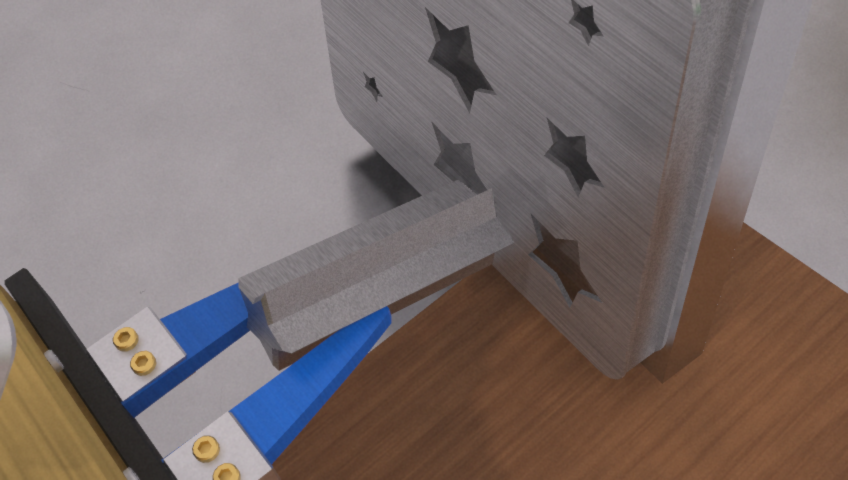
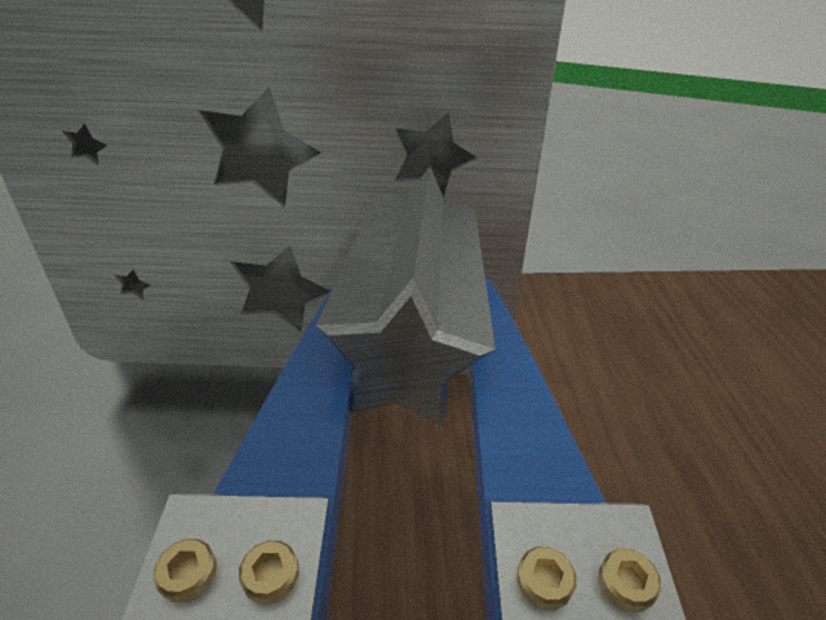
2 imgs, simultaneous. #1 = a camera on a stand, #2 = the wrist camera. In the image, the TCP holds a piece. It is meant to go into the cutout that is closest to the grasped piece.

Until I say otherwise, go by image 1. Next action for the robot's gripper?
Tilt the piece's tail end 6 deg down in the image and 7 deg farther from the camera, pivoting on its tip. Roll it 13 deg clockwise, as seen from its tail end. Move the piece 1.2 mm up in the image and 4.8 mm closer to the camera. Then slide it straight in.
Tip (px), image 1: (485,218)
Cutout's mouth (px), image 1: (571,159)
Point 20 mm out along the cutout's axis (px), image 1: (508,198)
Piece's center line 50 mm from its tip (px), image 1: (308,303)
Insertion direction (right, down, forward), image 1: [0.80, -0.50, 0.34]
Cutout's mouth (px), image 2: (432,156)
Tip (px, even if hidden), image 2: (423,217)
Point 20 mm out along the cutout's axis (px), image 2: (431,187)
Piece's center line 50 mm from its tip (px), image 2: (408,320)
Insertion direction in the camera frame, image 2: [0.03, -0.59, 0.81]
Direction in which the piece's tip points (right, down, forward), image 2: [0.05, -0.46, 0.89]
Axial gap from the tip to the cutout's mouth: 25.7 mm
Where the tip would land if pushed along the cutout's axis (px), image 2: (425,173)
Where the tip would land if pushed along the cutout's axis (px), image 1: (565,167)
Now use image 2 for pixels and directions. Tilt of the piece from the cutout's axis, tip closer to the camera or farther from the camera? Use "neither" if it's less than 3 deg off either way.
Farther
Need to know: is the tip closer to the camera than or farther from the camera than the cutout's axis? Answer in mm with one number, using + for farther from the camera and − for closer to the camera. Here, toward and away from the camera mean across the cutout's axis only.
+4.7
